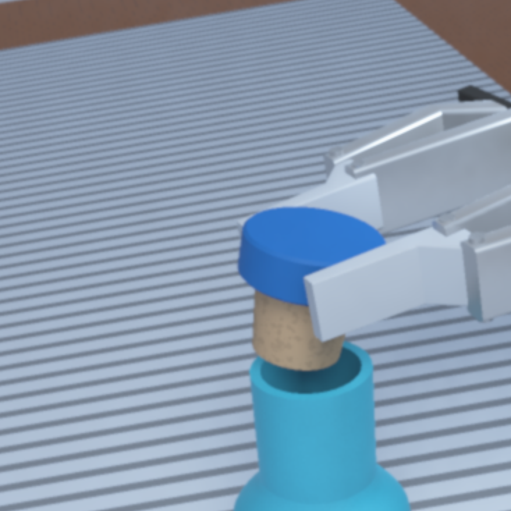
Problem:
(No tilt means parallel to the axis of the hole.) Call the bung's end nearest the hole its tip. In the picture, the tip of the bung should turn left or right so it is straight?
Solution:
right
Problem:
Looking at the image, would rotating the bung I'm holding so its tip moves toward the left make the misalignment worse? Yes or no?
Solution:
Yes
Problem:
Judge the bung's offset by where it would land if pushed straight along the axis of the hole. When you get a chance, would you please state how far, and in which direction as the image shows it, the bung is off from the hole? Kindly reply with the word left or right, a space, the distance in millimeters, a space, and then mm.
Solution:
left 4.1 mm
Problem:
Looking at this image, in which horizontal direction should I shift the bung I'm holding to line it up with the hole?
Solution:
To the right.
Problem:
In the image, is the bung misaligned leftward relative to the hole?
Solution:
Yes
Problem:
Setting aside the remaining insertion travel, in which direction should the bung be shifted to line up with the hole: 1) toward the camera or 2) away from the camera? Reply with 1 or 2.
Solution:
1
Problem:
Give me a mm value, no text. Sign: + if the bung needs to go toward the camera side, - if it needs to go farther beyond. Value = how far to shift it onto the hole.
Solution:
2.4
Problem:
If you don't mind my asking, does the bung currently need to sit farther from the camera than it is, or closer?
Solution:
closer
